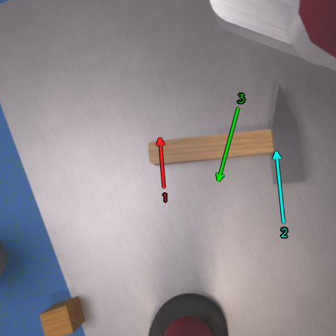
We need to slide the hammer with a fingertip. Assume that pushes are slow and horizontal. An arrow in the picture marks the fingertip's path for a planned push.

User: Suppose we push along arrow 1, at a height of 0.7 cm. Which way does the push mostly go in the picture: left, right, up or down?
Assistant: up

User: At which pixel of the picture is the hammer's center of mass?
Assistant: (277, 144)

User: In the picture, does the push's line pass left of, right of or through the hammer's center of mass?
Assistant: Left of it

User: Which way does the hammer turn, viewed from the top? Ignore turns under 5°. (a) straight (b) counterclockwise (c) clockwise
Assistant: c
